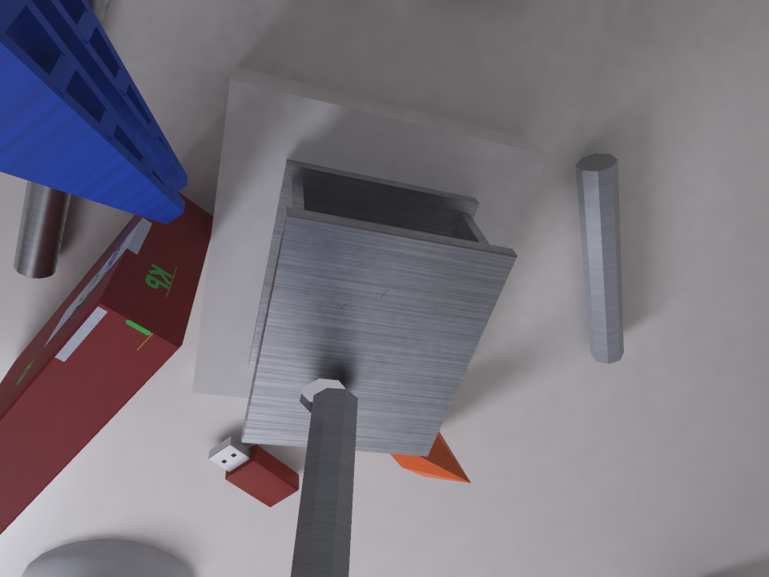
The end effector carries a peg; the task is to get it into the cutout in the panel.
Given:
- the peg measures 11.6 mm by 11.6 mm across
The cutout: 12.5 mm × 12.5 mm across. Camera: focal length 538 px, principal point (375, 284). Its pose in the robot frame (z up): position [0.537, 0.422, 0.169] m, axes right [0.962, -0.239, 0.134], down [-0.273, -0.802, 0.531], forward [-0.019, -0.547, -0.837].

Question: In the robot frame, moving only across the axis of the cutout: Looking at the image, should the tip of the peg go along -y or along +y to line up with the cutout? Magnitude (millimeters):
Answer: -y, 0.9 mm
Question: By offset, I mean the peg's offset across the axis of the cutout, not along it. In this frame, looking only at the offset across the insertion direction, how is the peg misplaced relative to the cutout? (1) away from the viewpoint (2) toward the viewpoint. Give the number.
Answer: 2
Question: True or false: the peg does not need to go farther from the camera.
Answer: False
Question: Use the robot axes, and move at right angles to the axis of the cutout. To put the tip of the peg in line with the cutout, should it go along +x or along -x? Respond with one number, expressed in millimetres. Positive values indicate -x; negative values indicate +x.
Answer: 3.2
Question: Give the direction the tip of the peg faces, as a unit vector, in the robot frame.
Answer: [0.19, 0.12, -0.97]
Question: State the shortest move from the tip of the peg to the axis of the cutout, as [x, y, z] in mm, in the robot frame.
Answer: [-3.2, -0.9, 0.0]
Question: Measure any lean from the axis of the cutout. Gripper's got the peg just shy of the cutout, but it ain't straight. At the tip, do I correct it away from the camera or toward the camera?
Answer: Away
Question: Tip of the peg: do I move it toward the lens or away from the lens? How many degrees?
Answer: Away from the lens, 9°
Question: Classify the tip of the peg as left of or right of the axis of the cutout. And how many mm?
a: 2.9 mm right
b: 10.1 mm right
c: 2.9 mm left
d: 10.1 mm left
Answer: a
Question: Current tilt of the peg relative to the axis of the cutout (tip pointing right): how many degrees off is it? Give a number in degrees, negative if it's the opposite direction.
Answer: 9
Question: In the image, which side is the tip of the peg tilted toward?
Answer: Right
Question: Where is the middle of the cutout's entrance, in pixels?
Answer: (324, 396)
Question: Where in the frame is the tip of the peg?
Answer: (335, 401)
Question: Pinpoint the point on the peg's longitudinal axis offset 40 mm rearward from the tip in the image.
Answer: (321, 560)
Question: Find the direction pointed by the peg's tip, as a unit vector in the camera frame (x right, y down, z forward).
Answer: [0.02, -0.67, 0.75]
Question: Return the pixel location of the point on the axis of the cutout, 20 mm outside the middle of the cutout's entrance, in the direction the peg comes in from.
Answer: (328, 455)
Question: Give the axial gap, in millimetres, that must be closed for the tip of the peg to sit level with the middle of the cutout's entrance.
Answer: 3.8 mm
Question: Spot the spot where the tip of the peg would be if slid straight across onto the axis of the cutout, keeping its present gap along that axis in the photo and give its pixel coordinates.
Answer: (324, 406)
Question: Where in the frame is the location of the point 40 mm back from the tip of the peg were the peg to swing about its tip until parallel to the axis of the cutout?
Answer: (349, 542)
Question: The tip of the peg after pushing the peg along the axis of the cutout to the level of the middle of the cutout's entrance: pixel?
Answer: (334, 391)
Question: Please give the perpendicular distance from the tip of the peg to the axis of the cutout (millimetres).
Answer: 3.3 mm
